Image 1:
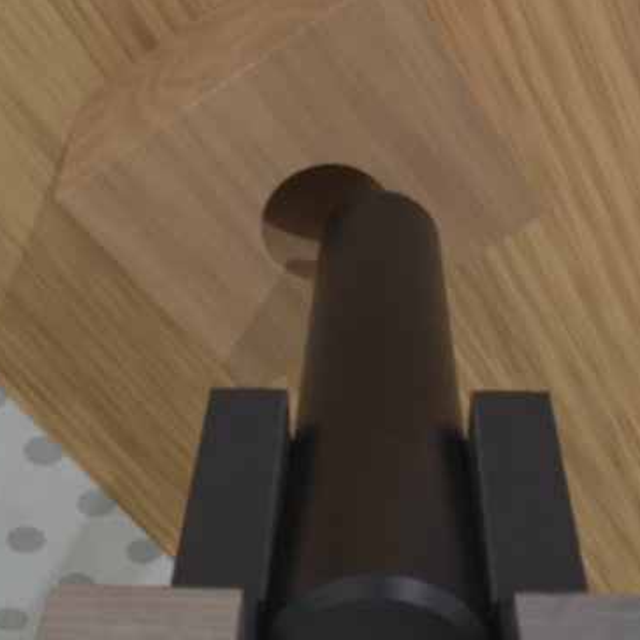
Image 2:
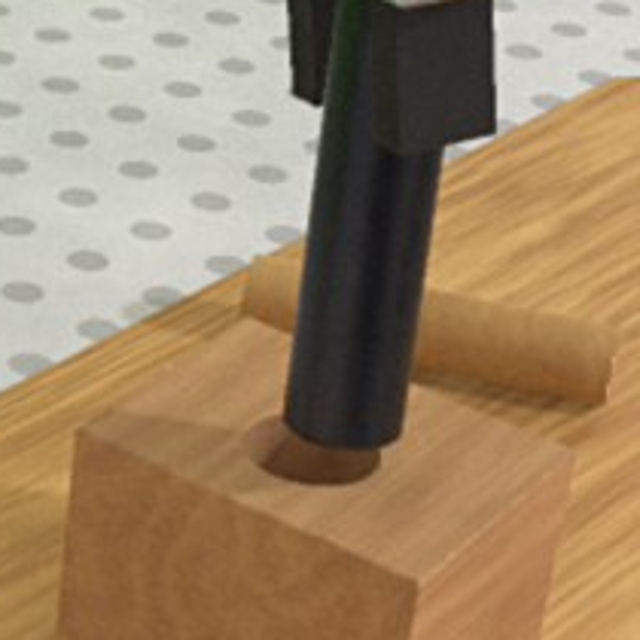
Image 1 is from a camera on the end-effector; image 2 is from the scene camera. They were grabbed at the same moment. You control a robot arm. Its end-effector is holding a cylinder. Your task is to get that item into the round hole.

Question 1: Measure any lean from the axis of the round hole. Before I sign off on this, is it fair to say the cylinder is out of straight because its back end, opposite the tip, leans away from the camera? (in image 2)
Yes
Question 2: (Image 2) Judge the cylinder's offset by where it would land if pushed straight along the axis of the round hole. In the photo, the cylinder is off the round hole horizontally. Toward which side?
The right side
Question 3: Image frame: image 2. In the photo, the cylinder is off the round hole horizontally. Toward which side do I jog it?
The left side
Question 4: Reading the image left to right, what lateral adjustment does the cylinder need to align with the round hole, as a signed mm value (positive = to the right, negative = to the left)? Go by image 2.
-5.2 mm
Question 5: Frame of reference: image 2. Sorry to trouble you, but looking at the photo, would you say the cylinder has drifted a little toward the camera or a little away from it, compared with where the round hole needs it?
toward
